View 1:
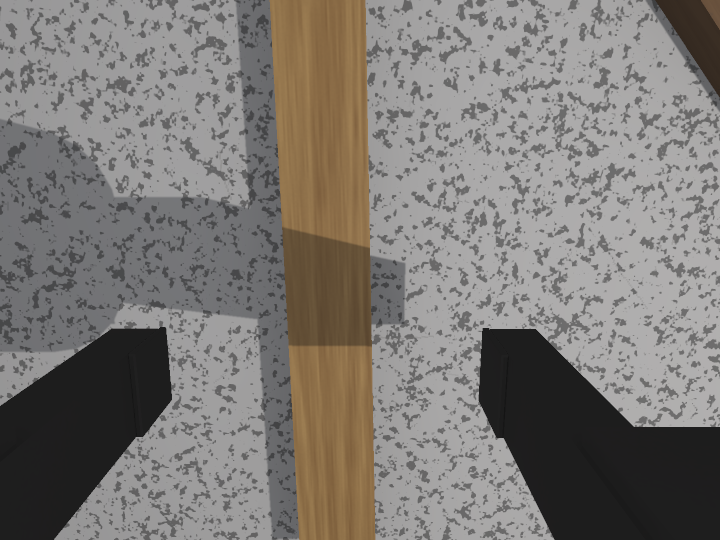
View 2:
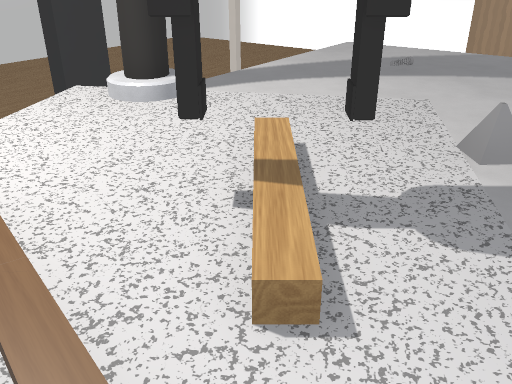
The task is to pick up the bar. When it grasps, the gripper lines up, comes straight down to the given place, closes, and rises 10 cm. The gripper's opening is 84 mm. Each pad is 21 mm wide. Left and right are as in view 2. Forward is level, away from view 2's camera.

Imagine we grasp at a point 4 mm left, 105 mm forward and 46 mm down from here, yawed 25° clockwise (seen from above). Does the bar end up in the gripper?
No
